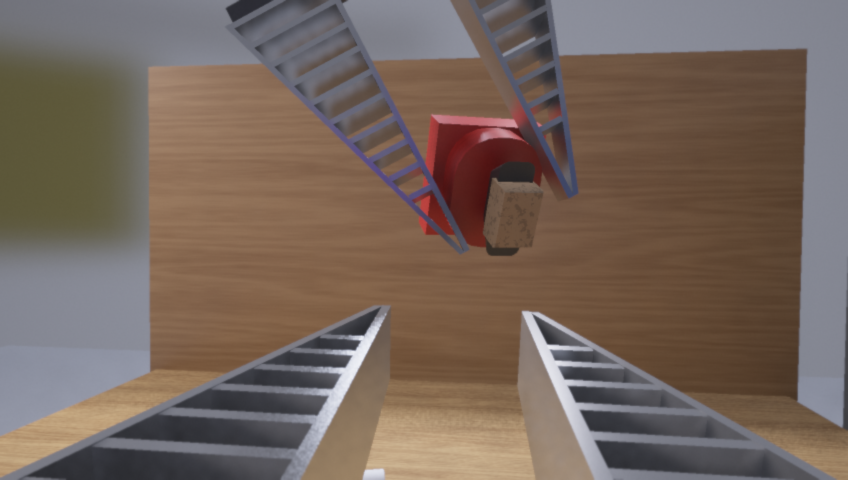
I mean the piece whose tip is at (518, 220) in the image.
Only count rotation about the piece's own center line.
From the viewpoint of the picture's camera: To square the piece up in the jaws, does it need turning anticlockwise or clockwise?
Anticlockwise
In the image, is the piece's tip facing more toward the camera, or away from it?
Toward
